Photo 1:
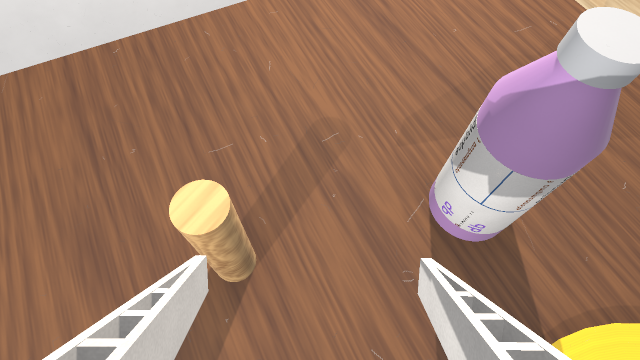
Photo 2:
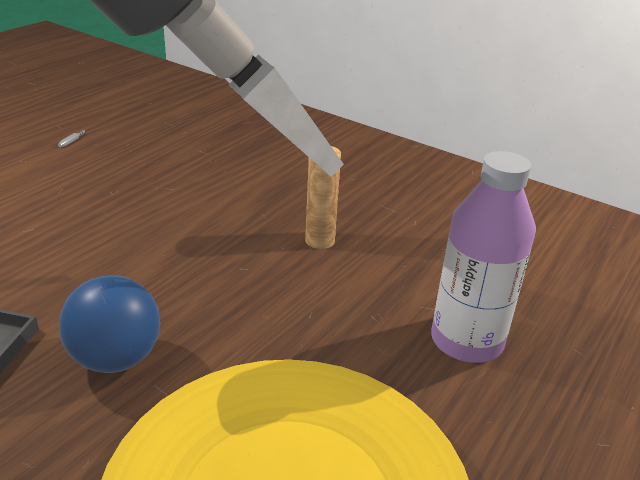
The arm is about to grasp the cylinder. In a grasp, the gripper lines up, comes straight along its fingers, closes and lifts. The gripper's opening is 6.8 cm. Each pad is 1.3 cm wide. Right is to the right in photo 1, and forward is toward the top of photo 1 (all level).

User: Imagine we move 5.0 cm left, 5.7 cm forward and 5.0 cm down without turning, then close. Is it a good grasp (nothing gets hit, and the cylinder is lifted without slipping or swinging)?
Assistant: Yes
